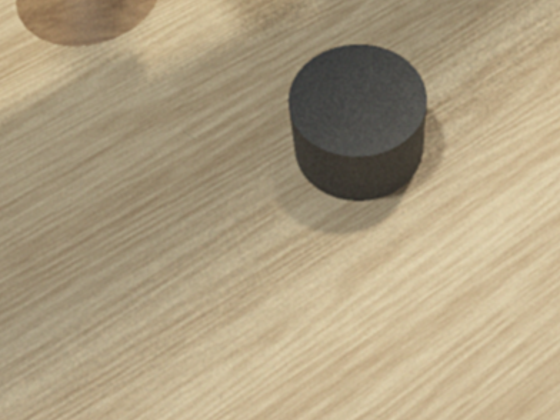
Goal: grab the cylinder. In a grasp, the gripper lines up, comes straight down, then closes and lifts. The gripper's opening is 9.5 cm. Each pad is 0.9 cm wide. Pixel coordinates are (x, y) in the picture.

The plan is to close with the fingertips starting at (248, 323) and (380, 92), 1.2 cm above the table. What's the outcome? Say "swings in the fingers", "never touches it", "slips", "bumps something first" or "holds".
bumps something first
